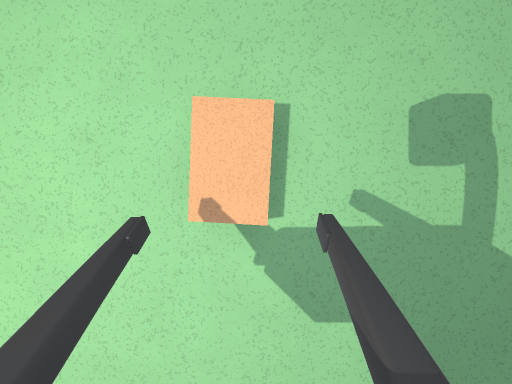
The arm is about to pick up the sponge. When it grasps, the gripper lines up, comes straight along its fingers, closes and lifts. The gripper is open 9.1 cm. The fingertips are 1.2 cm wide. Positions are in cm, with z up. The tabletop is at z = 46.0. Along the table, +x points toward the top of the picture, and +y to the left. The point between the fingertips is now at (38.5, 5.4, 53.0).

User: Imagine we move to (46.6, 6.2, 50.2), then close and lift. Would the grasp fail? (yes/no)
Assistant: yes

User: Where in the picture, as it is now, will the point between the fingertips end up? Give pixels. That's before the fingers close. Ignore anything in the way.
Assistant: (223, 90)
